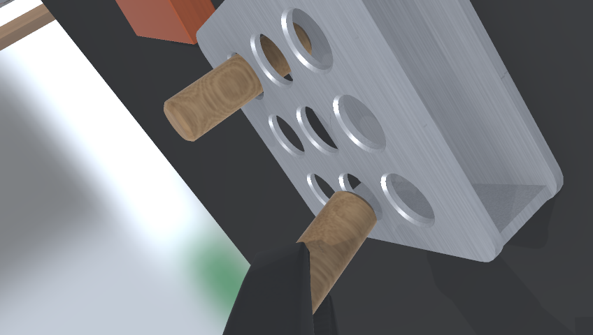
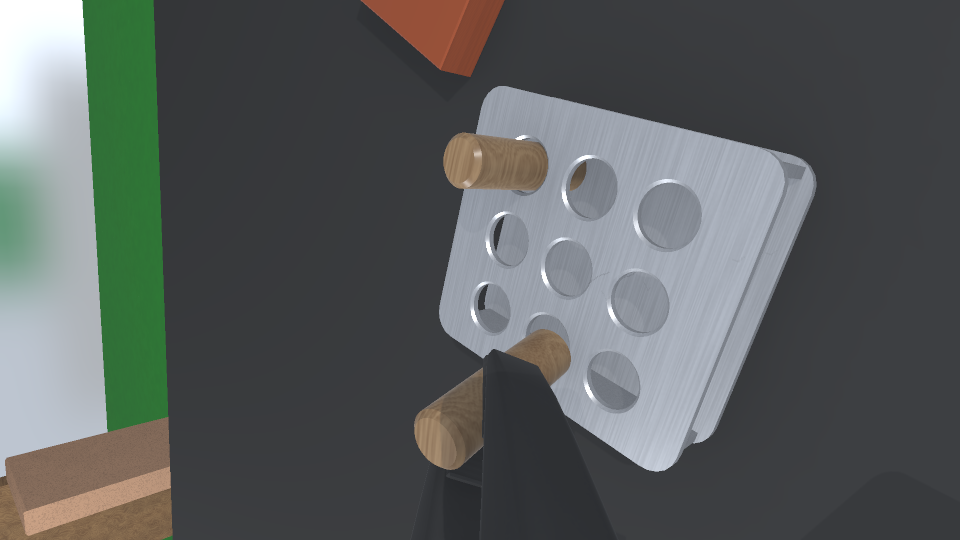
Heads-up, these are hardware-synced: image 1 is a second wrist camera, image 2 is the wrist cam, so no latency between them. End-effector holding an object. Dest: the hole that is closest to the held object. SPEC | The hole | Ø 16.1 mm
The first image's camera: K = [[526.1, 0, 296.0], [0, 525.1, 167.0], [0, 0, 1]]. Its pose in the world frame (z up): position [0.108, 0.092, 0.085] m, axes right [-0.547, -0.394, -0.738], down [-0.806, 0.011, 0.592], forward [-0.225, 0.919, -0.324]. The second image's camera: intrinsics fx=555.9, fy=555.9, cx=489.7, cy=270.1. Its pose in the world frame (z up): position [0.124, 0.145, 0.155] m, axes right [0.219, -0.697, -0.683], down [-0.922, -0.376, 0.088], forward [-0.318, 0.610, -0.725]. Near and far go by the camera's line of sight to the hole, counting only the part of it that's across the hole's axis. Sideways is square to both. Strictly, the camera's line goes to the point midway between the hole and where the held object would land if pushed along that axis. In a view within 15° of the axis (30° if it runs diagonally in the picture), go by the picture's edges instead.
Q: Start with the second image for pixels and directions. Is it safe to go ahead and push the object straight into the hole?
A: No. Tilt the object's tail end 13 deg toward the top of the picture and 2 deg to the far side, pivoting on its tip. Shift the object 3 mm toward the top of the picture and 5 mm to the far side. Then slide it straight in.
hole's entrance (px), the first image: (360, 196)
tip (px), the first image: (356, 205)
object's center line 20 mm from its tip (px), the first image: (317, 259)
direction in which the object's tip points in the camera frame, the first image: [0.58, -0.69, 0.44]
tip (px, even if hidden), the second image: (550, 351)
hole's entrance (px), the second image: (544, 341)
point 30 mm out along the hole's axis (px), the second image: (473, 362)
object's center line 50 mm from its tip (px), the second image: (435, 442)
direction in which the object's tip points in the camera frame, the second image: [0.57, -0.28, 0.77]
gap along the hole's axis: 5 mm
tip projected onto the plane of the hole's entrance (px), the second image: (560, 348)
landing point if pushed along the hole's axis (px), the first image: (368, 195)
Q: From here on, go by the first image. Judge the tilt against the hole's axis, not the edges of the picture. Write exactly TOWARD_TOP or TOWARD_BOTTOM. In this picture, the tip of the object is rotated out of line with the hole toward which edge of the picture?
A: TOWARD_TOP
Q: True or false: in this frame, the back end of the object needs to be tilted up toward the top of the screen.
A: True
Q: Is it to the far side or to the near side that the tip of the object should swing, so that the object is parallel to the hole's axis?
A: near side
